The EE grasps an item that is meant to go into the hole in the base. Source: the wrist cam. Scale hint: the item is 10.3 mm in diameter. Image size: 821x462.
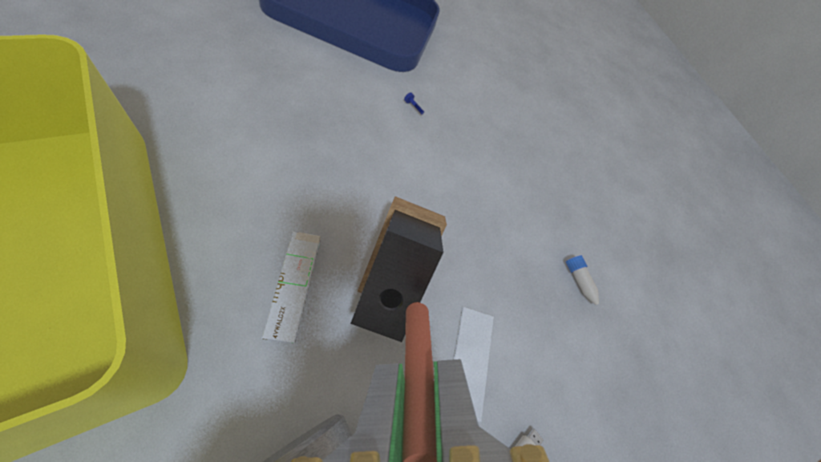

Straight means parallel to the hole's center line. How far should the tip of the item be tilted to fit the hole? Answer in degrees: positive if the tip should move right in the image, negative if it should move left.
+3°

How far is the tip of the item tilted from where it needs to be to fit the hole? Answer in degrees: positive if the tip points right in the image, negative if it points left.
-3°

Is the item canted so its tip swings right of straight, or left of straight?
Left

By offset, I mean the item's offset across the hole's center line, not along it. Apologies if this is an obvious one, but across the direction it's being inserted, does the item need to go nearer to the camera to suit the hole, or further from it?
further

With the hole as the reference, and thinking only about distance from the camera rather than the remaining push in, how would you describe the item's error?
Closer to the camera than the target

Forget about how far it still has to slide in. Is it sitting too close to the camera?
Yes

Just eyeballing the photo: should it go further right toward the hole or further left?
It should go further left.

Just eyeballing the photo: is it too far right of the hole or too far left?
It's too far right.

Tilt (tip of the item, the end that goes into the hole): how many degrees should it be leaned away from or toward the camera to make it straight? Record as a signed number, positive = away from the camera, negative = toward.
3°

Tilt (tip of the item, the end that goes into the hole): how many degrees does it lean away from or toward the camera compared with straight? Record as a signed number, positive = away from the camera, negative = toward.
-3°

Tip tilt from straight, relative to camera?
3° toward the camera.
